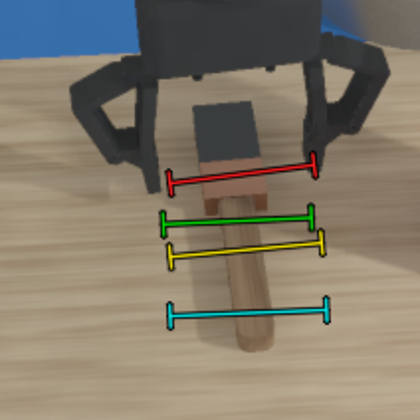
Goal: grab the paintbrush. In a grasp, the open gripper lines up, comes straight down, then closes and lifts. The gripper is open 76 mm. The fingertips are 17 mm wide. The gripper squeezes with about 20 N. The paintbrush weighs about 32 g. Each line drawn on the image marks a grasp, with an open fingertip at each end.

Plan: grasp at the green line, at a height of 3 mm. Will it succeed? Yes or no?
Yes
